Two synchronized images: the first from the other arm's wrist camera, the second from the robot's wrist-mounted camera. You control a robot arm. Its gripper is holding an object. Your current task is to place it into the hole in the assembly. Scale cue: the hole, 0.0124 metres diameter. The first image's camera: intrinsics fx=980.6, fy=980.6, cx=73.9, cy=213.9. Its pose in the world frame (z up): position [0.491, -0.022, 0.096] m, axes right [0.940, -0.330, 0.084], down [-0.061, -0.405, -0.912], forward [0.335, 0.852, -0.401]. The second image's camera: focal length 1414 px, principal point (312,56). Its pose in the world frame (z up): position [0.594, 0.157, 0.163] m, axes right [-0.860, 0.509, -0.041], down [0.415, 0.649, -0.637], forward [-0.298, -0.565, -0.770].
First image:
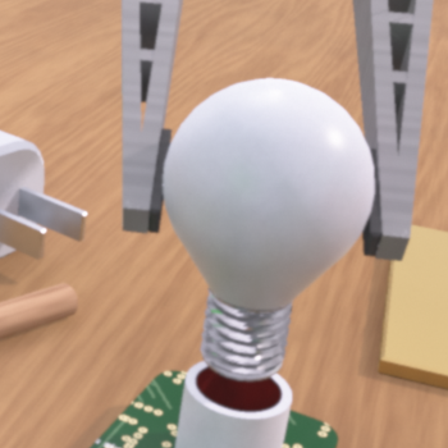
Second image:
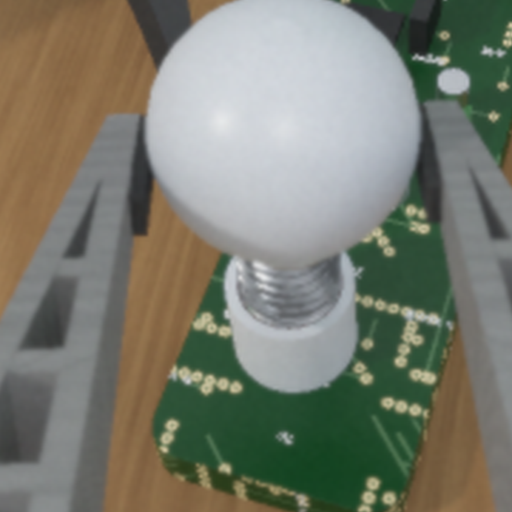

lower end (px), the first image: (241,358)
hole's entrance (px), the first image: (238,386)
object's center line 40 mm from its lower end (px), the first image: (279,93)
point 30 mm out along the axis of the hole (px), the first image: (273,192)
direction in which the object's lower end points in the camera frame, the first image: [-0.04, 0.89, 0.45]
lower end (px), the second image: (289,286)
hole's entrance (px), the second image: (289,281)
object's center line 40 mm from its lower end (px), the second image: (279,41)
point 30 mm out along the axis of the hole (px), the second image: (273,127)
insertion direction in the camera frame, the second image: [0.04, 0.64, 0.77]
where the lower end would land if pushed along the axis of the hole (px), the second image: (291,300)
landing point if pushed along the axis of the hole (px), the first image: (238,377)

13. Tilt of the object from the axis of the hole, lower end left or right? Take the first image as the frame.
right

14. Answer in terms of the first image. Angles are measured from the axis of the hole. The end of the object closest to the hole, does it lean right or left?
It leans right.

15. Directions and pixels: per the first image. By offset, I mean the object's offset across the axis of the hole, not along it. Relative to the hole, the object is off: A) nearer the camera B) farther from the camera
B

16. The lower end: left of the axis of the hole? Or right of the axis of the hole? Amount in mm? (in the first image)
left, 0.3 mm

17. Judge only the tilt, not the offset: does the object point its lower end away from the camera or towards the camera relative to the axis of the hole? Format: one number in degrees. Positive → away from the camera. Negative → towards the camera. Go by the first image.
4

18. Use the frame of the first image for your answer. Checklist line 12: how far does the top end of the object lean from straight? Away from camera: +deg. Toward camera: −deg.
-4°

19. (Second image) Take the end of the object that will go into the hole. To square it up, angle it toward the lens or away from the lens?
Away from the lens

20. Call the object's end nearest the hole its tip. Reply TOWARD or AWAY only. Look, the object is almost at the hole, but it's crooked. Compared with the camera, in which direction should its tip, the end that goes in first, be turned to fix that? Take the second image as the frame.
AWAY
